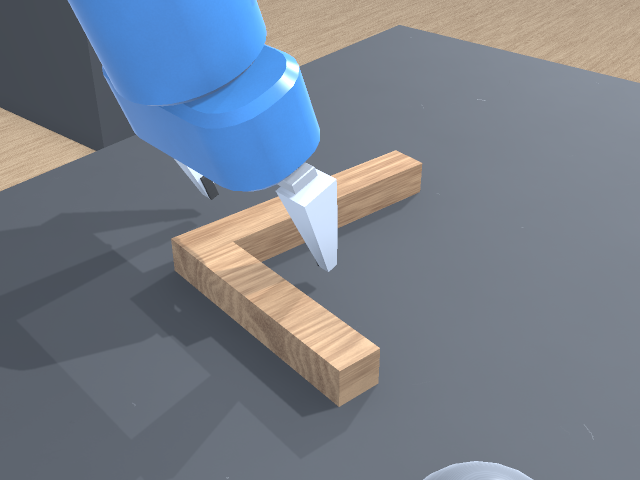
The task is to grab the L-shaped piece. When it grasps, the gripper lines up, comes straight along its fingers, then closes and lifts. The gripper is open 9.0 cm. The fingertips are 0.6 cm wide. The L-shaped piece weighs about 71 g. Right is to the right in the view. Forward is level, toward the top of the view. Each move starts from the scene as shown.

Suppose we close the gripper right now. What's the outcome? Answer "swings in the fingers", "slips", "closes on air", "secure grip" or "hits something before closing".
secure grip

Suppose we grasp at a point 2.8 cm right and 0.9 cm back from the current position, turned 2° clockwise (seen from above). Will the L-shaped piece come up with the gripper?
Yes.

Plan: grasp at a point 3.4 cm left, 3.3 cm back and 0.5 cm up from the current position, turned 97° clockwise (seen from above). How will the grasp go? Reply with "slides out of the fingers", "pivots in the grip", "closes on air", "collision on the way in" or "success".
collision on the way in

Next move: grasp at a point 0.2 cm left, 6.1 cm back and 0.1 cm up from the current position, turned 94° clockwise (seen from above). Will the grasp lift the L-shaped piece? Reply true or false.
true

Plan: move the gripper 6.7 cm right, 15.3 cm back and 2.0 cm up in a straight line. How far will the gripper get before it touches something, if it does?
About 3.6 cm

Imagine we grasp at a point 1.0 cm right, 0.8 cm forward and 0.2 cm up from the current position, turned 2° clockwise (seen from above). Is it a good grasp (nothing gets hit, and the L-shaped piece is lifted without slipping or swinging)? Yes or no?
Yes

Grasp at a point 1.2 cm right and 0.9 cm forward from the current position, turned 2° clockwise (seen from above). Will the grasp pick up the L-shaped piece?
Yes

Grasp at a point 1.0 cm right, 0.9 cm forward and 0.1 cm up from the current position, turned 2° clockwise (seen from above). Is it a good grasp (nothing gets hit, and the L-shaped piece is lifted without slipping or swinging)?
Yes

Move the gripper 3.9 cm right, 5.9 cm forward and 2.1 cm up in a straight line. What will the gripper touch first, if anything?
Nothing
